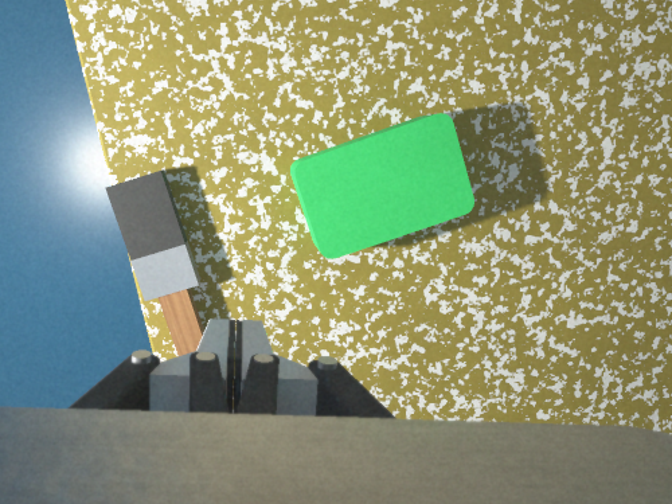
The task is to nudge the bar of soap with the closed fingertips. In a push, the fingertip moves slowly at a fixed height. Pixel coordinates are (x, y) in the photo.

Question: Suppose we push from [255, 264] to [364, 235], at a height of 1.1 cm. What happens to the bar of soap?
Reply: It slides, and turns counterclockwise by about 25° (seen from above).
